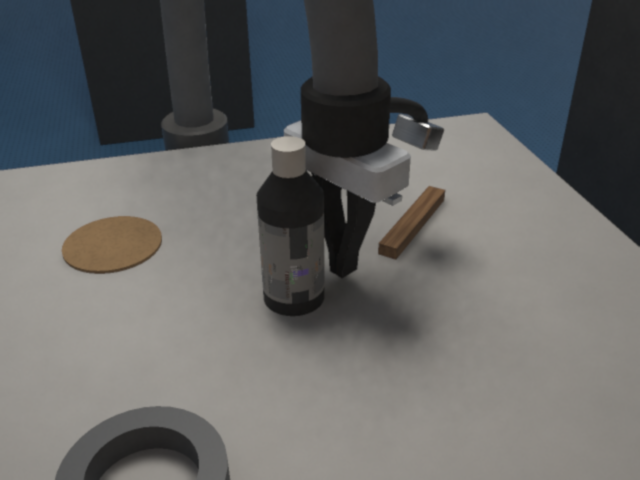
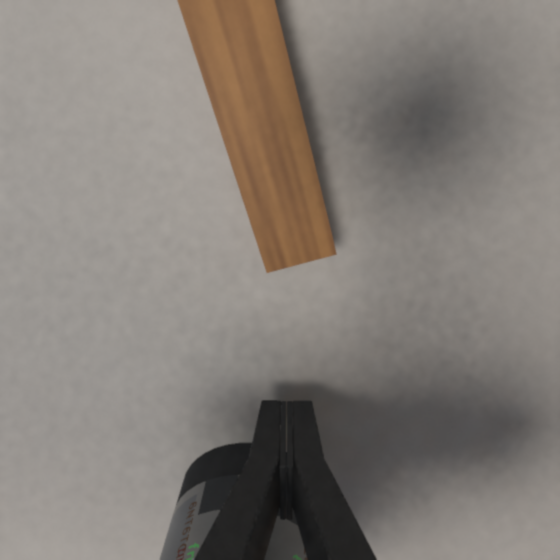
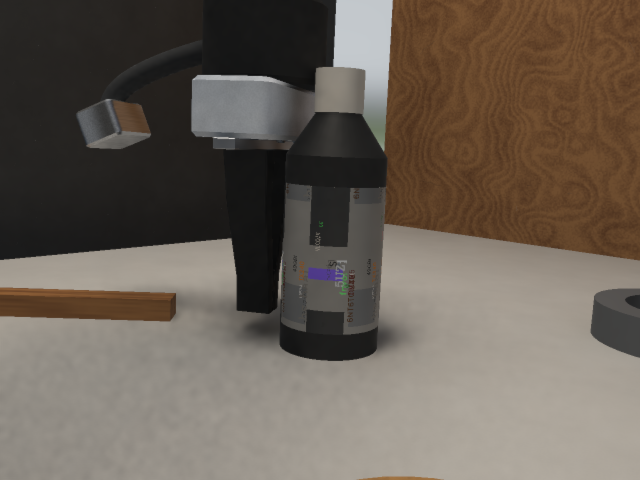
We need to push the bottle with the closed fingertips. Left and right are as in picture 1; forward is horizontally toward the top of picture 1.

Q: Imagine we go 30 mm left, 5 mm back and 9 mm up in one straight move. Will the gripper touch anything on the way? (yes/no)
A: yes
